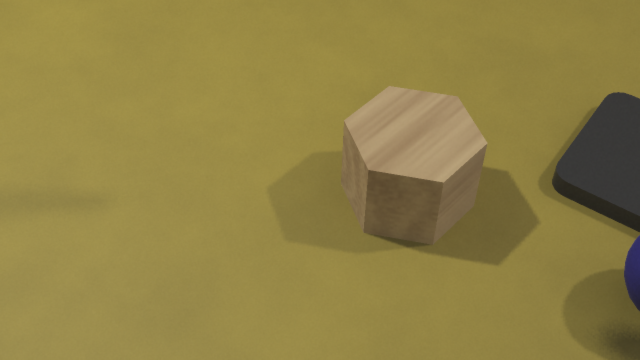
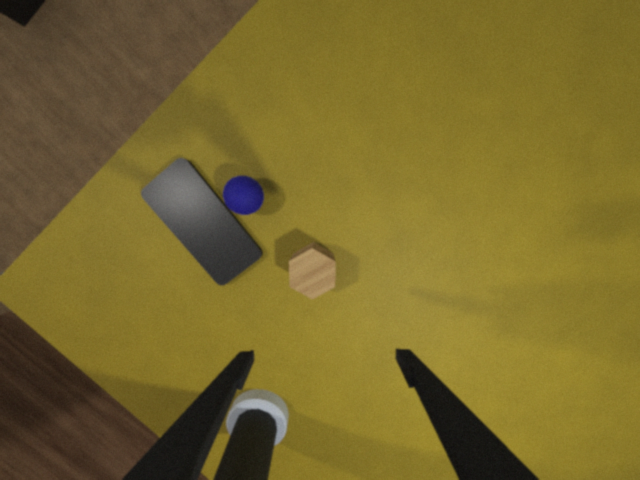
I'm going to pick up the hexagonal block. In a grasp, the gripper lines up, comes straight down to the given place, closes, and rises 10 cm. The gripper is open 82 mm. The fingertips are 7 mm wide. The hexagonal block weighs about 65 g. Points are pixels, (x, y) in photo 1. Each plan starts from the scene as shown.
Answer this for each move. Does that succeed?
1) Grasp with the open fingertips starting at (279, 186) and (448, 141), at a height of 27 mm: No.
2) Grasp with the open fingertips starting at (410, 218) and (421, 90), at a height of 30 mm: Yes.
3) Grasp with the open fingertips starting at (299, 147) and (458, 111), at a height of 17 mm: No.
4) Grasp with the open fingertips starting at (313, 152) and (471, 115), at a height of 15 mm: No.
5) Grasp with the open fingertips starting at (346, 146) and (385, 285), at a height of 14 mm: No.
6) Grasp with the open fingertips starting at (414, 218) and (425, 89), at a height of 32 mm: Yes.
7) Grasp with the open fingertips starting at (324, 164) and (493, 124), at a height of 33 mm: Yes.
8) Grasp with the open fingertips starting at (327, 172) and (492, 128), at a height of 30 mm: Yes.
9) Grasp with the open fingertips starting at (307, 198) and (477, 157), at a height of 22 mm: Yes.
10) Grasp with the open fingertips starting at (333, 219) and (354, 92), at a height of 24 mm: No.
